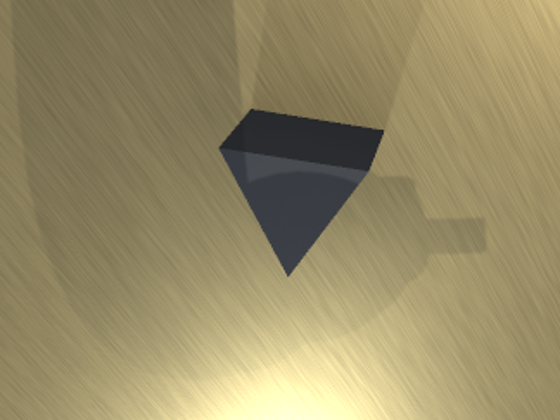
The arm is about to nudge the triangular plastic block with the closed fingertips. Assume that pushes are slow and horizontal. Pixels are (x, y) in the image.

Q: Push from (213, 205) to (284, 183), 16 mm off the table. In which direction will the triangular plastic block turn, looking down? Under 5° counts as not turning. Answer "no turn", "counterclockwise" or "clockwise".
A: no turn
